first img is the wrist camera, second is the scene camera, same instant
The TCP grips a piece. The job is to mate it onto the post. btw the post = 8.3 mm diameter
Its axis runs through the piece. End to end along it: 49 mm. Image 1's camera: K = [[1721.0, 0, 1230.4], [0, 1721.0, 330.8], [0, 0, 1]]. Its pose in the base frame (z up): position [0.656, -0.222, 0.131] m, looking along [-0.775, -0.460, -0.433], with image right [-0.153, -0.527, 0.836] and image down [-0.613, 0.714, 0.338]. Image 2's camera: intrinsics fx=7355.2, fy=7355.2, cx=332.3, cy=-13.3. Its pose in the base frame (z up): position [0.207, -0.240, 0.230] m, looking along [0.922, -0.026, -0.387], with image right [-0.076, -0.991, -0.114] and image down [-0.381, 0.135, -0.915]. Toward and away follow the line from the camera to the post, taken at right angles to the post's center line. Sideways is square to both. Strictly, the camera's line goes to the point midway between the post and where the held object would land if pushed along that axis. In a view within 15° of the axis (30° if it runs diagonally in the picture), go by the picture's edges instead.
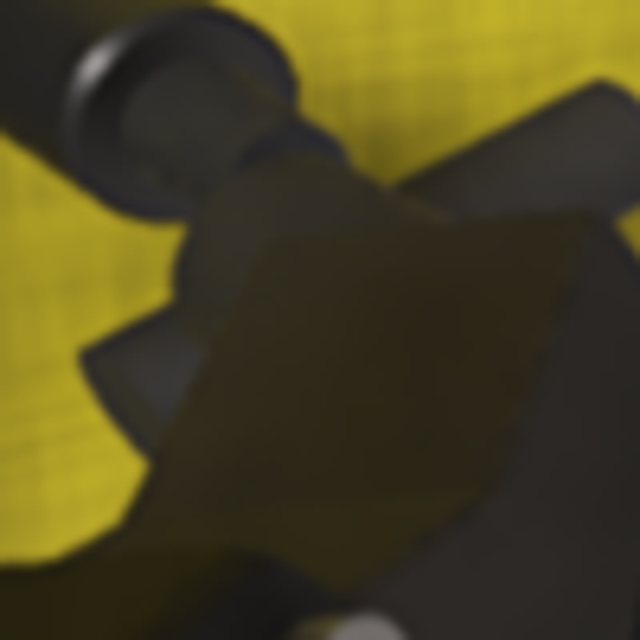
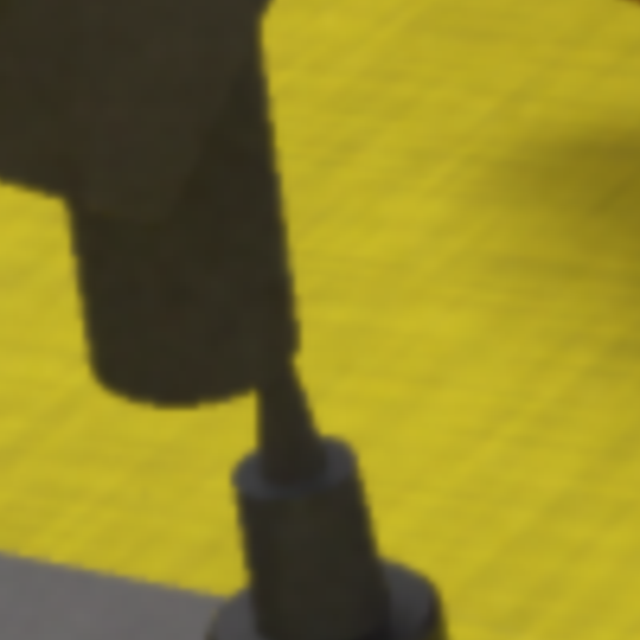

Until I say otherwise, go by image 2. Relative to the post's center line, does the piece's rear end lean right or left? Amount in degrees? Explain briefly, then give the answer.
Leading end at (195, 355)
10 mm back along its center line: (175, 206)
If it were straight, that would be at (165, 205)
The difference has a component of 9.3 px right
At about 17.39 px/mm, that's 9.3 / 17.39 = 0.5 mm
Its rear end leans asin(0.5 / 10) = 3° that way, so its leading end points left
Final answer: 3 deg right
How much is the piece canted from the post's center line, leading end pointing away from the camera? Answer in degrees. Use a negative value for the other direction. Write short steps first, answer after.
If it were straight, the piece would be seen about 62° from end-on
It's seen about 60° from end-on
Its rear end leans 62 - 60 = 2° closer to the camera, so its leading end points farther from the camera
Final answer: 2
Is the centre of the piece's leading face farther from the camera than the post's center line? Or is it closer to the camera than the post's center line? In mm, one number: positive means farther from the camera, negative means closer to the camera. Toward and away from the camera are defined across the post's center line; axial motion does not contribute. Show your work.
Image 2: leading end at (195, 355), post at (274, 367)
Image 1: leading end at (279, 260), post at (359, 227)
Let g be the gap along the axis, d the offset away from image 2's camera, and s the offset to the right in image 2
s ≈ -4.4 mm
In image 2 it looks 1.6 mm out along the axis: 0.88 g + 0.48 d = 1.6
In image 1 it looks -2.1 mm out along the axis: 0.65 g - 0.74 d + 0.18 s = -2.1
Solving: g = 0.6 mm, d = 2.3 mm
Final answer: 2.3
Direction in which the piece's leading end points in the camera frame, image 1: [-0.84, -0.39, 0.37]
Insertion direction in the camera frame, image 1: [-0.81, -0.41, 0.42]
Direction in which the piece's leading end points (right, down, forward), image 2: [0.11, 0.88, 0.46]
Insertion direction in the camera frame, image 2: [0.17, 0.89, 0.43]
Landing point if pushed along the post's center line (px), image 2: (197, 363)
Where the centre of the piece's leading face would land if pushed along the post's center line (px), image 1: (273, 256)
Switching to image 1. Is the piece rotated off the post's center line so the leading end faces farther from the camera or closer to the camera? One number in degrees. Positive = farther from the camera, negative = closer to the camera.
-3
